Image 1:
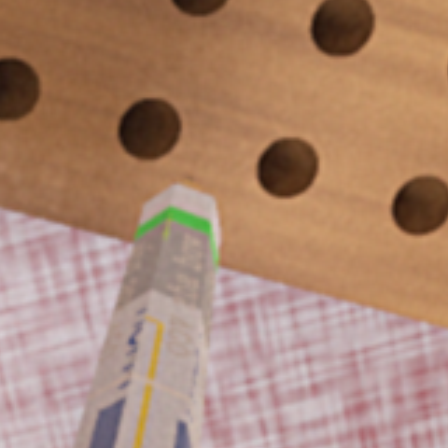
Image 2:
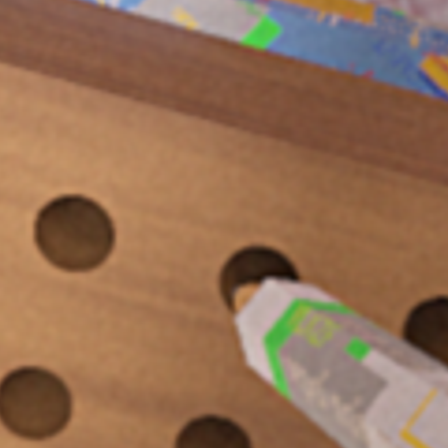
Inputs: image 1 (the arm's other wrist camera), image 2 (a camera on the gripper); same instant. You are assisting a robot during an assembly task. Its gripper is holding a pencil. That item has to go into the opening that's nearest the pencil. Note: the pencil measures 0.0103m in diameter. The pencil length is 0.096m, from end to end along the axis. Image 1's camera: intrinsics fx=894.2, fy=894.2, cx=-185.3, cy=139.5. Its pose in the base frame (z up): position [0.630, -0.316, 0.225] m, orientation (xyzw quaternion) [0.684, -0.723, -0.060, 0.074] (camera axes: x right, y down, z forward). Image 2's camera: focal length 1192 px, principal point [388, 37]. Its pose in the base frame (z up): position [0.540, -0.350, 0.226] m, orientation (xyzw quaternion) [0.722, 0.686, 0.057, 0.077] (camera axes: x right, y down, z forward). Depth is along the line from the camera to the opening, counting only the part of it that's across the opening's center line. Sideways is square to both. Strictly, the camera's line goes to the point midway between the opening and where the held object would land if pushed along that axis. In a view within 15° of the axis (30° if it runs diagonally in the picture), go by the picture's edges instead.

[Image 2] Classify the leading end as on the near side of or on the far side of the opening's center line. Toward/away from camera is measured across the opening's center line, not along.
near side
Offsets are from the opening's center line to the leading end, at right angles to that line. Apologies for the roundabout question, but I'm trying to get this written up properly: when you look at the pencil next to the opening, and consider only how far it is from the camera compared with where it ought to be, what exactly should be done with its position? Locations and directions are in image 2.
Move it farther from the camera
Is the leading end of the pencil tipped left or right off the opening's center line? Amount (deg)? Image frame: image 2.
22.0 degrees left
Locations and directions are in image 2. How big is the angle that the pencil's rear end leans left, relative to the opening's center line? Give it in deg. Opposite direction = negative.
-22.0
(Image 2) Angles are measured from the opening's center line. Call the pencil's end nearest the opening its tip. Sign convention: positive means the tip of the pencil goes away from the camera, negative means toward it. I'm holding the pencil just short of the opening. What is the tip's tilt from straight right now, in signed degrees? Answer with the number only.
17.5
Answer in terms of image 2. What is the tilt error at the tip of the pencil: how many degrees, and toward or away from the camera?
17.5° away from the camera
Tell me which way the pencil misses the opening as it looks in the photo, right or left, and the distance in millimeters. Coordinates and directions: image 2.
Left, 2.2 millimeters
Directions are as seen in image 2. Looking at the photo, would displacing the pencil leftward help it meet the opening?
No
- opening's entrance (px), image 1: [149, 129]
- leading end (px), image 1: [189, 180]
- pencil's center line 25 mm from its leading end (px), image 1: [176, 247]
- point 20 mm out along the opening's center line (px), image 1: [203, 153]
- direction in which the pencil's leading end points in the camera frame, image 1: [0.42, -0.30, 0.85]
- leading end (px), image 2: [237, 292]
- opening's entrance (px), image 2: [259, 284]
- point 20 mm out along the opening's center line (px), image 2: [236, 352]
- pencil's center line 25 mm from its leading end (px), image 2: [315, 349]
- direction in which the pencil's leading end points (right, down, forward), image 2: [-0.42, -0.03, 0.91]
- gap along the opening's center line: 15.0 mm
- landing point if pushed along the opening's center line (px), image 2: [254, 246]
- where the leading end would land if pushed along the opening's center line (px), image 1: [150, 160]
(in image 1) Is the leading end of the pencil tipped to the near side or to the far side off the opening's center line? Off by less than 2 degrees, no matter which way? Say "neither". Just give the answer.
far side
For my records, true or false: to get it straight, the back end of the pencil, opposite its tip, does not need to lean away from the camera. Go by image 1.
False
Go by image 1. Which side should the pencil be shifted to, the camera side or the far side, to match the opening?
The camera side, 2.8 mm.
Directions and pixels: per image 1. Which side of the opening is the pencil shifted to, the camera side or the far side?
The far side, 2.8 mm.
